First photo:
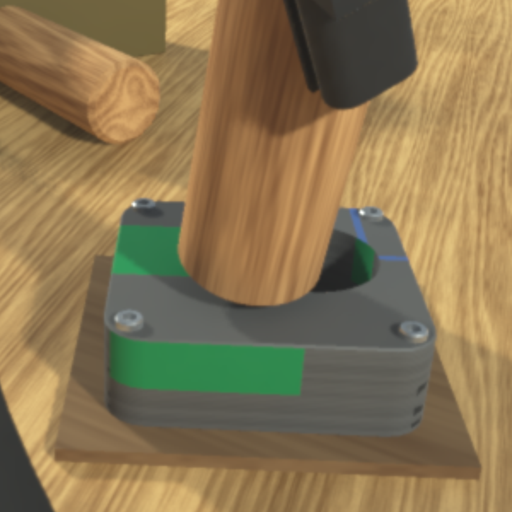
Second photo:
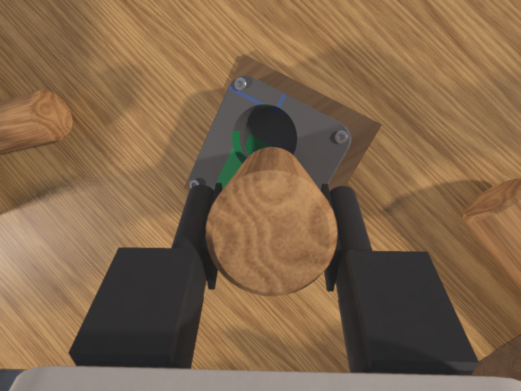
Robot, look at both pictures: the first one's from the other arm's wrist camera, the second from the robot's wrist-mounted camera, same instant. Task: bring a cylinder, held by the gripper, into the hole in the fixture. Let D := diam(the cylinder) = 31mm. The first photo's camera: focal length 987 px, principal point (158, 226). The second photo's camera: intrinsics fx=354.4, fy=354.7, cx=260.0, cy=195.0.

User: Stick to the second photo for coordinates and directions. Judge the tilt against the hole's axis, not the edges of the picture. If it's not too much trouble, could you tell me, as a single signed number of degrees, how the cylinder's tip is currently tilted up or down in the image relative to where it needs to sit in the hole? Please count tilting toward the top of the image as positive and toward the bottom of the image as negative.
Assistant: +5°
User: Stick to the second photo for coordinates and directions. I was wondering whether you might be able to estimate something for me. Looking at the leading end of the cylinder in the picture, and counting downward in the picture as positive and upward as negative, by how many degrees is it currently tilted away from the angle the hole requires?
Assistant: -5°
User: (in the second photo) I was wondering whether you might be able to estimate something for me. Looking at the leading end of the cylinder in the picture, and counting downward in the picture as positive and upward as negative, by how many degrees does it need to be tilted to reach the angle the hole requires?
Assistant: +5°
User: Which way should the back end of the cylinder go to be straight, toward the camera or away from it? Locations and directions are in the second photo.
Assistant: Away from the camera, by 13°.
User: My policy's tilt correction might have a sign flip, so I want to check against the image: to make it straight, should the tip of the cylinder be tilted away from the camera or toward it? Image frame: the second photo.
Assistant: The tip should be tilted toward the camera.
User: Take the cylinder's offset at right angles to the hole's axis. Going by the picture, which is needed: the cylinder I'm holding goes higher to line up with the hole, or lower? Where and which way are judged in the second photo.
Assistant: higher
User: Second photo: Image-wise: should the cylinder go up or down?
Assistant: Up
